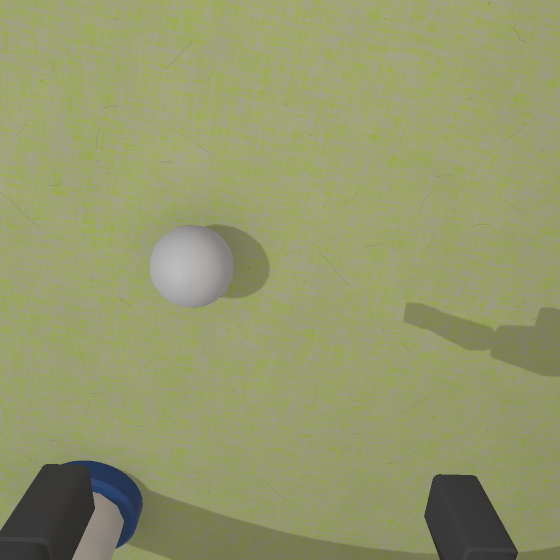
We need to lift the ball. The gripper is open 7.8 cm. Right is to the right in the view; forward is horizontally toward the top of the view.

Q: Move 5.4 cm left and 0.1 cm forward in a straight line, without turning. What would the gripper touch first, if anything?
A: Nothing
